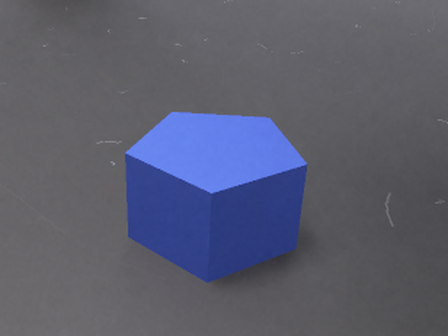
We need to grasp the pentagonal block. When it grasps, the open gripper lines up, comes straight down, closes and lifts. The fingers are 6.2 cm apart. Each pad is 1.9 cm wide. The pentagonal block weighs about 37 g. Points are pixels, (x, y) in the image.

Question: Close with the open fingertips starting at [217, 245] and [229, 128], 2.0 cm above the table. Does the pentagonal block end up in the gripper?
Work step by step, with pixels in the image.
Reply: Way in: clear.
The fingers overlap it by 0.7 cm from their tips.
Width at the pads: 4.5 cm
Once gripped, the pads press on it head-on.
Weight: about 37 g
Center of mass: [214, 187], 0.3 cm horizontally from the middle of where it's gripped
The pads can hold that.
Answer: Yes.
